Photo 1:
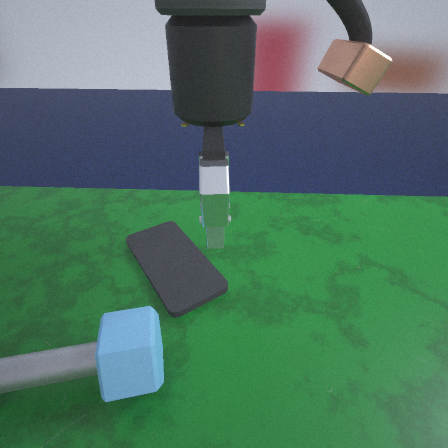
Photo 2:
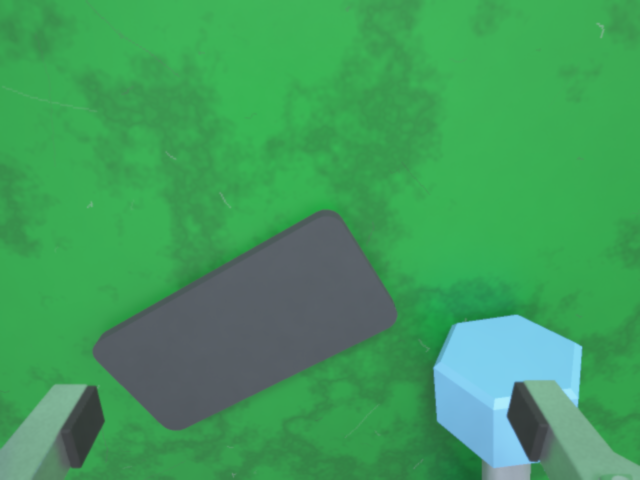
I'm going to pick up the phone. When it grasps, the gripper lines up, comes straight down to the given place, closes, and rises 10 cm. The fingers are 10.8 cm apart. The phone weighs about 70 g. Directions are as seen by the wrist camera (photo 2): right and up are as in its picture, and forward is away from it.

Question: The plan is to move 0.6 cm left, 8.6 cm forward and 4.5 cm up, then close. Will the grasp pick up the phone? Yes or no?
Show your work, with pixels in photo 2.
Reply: Open fingertips: (178, 235) and (418, 234)
Their height above the table: 1.1 cm
Way in: clear.
Between the pads: nothing. They close 0.2 cm short of it.
Answer: No
